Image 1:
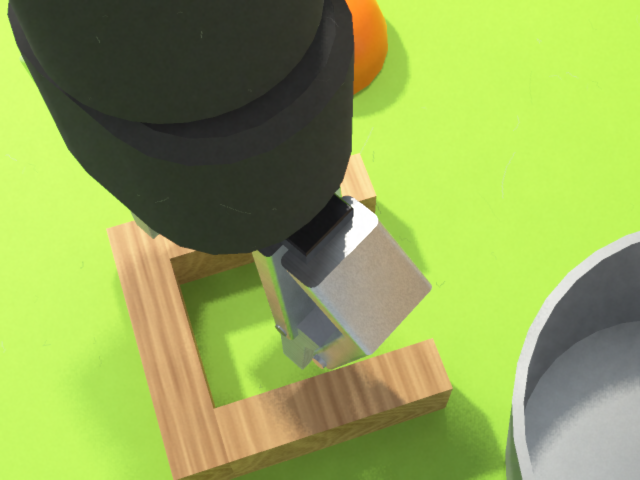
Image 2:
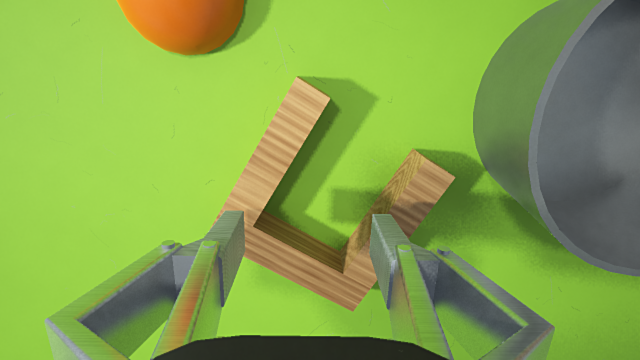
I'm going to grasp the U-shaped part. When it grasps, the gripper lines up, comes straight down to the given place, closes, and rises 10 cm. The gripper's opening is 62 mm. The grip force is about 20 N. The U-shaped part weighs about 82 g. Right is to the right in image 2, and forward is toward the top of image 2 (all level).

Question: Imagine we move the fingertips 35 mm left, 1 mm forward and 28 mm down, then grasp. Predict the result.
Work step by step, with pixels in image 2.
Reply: Open fingertips: (191, 207) and (301, 209)
Their height above the table: 21 mm
Way in: clear.
The fingers overlap it by 6 mm from their tips.
Width at the pads: 33 mm
Once gripped, the pads press on it head-on.
Weight: about 82 g
Center of mass: (318, 211), 44 mm horizontally from the middle of where it's gripped
The pads can hold that.
Answer: It's held firmly, and lifts cleanly.
